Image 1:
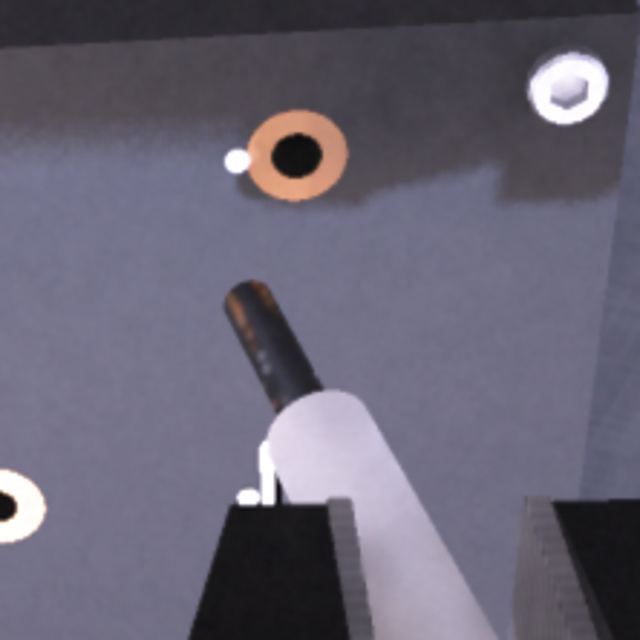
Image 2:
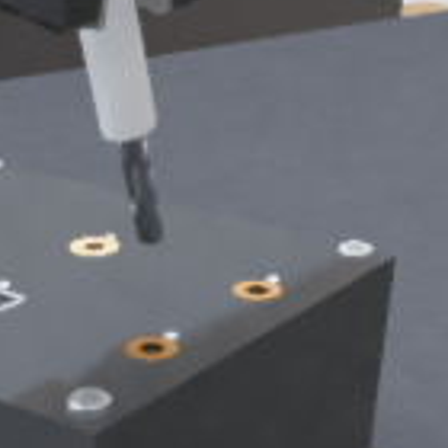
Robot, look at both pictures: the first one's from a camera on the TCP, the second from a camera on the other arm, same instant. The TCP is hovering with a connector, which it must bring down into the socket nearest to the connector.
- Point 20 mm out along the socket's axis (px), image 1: (310, 290)
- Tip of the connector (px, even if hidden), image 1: (245, 297)
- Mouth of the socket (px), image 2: (151, 348)
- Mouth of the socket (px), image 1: (296, 155)
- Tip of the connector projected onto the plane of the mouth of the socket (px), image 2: (151, 332)
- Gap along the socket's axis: 14.9 mm
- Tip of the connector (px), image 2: (151, 240)
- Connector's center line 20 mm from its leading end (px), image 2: (126, 112)
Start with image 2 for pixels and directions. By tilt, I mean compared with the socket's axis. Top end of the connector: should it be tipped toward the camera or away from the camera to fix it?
away
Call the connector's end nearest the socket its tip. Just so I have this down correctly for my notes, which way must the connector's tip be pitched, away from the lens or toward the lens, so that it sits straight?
Toward
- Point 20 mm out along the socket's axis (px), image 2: (151, 220)
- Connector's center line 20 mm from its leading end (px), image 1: (327, 451)
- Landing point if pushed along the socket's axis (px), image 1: (239, 198)
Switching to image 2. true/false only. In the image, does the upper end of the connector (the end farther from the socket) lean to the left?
true
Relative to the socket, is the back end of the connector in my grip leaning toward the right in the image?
No
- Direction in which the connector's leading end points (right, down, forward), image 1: [-0.25, -0.66, 0.71]
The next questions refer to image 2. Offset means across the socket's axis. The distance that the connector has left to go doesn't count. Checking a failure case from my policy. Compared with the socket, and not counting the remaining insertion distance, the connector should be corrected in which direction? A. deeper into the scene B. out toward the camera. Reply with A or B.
B
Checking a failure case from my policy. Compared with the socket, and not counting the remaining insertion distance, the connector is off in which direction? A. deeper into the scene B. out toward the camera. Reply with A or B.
A
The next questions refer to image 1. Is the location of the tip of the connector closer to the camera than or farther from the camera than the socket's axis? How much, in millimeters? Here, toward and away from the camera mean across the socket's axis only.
3.6 mm farther
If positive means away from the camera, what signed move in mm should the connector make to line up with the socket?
-3.6 mm
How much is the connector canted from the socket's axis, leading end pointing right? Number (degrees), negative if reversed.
-15
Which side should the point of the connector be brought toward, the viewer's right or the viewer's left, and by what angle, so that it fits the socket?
The viewer's right, 15°
